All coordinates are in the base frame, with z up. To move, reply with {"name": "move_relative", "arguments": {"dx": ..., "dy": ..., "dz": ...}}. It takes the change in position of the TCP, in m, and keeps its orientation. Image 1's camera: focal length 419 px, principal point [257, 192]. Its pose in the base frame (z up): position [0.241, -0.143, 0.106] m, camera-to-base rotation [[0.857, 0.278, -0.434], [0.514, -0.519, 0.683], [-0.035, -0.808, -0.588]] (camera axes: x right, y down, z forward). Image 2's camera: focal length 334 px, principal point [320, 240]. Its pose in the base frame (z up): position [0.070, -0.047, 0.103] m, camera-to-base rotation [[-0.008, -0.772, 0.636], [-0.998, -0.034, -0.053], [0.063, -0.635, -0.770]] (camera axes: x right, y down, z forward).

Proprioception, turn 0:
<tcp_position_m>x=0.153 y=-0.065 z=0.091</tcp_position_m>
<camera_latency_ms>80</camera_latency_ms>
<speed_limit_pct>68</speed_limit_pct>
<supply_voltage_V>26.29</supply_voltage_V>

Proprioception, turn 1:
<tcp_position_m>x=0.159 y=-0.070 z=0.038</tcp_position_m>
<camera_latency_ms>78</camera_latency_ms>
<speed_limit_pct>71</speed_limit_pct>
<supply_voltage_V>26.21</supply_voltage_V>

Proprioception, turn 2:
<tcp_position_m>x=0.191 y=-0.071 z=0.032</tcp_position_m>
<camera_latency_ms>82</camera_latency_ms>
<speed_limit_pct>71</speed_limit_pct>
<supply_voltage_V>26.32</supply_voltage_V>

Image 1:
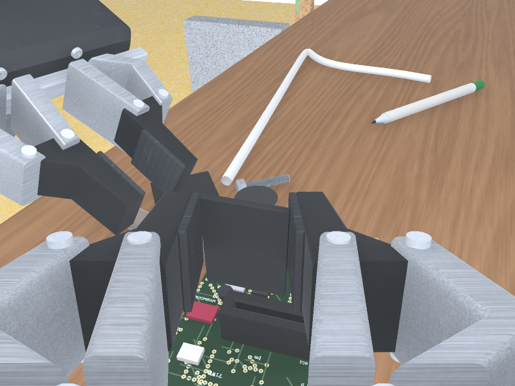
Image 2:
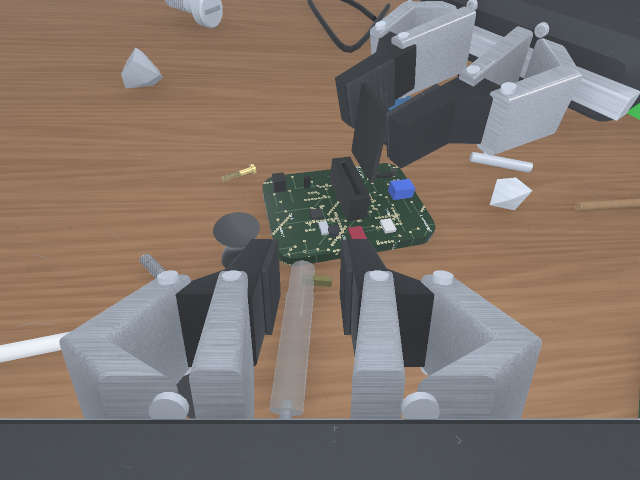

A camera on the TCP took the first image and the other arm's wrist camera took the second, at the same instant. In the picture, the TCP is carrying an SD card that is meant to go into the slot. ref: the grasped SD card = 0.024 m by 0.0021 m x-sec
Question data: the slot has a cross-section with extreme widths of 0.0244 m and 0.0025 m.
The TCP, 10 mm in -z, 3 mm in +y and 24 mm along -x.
{"name": "move_relative", "arguments": {"dx": -0.024, "dy": 0.003, "dz": -0.010}}
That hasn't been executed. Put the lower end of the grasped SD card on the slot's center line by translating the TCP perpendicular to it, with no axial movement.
{"name": "move_relative", "arguments": {"dx": 0.006, "dy": 0.003, "dz": 0.000}}
